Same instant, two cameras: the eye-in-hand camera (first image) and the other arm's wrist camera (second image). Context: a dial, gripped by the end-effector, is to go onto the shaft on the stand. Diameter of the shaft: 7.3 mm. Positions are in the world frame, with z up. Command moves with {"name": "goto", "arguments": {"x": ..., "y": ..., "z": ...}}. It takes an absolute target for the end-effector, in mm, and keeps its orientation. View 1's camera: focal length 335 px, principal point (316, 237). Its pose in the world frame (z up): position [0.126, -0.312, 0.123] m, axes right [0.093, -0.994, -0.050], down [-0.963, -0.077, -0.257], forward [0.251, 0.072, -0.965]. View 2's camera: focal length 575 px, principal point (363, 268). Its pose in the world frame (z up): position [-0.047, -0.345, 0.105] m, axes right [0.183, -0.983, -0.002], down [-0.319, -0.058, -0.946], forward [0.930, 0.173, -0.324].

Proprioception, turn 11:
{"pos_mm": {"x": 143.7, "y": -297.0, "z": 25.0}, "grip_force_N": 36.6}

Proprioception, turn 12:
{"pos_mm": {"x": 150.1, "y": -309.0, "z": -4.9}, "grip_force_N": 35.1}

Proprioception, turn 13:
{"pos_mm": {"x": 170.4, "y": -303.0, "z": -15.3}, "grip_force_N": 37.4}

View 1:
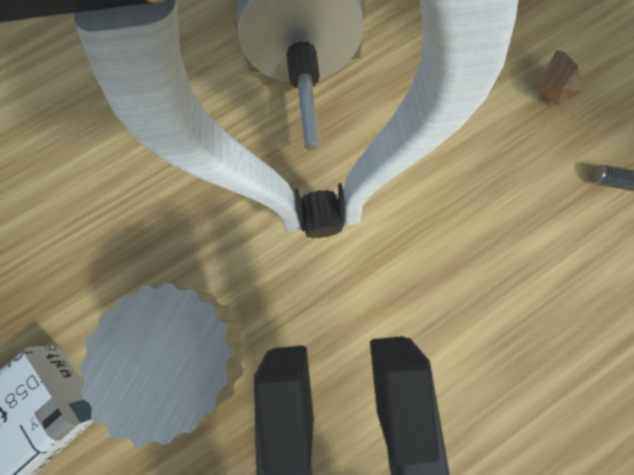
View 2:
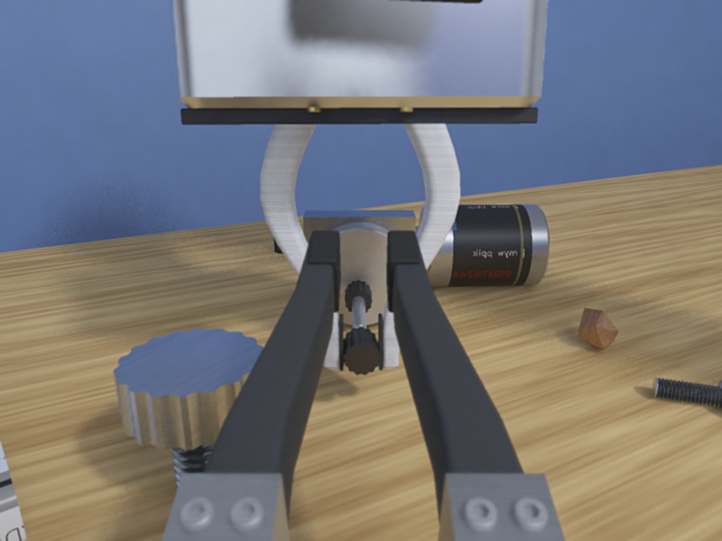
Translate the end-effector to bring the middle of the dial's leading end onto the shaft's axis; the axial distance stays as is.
{"name": "goto", "arguments": {"x": 170.4, "y": -302.8, "z": -23.5}}
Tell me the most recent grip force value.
37.4 N
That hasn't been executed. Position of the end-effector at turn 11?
{"x": 143.7, "y": -297.0, "z": 25.0}
